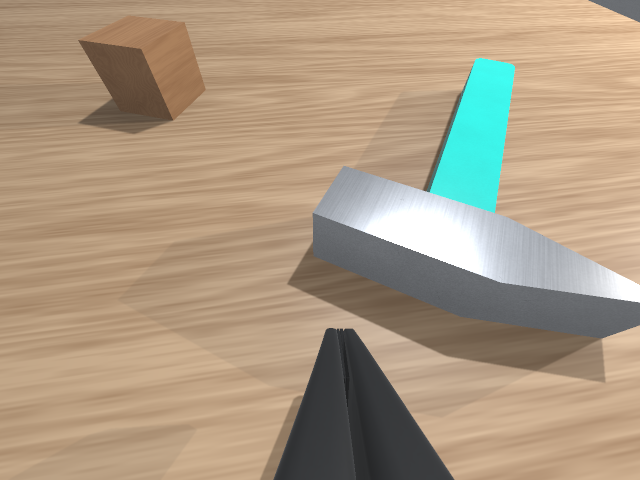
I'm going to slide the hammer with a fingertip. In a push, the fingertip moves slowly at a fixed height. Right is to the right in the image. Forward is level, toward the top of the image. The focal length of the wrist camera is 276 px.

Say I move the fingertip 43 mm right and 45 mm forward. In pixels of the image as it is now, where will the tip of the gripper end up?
(439, 231)

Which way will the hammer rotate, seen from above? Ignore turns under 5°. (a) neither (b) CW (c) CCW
a
